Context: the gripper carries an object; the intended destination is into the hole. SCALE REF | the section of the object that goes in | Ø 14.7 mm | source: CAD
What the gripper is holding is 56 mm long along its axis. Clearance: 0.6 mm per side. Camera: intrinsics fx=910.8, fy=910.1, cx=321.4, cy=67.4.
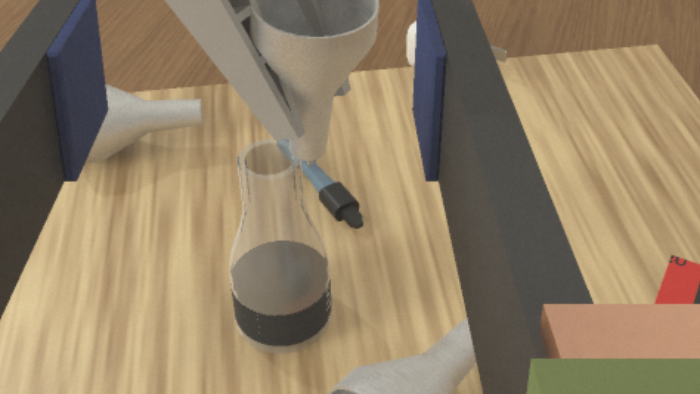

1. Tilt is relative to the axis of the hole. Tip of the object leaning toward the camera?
No

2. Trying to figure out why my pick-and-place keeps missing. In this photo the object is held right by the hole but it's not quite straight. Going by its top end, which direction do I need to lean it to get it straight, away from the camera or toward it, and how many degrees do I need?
Away from the camera, 4°

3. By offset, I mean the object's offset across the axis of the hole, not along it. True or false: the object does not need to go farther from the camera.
False

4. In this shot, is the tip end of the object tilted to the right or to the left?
It's tilted to the left.

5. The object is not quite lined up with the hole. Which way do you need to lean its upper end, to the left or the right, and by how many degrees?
To the left, 4°

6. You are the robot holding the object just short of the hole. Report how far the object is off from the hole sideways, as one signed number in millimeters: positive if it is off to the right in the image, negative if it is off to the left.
+12.7 mm

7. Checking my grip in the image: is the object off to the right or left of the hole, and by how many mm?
Right, 12.7 mm

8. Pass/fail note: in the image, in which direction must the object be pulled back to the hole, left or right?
Left
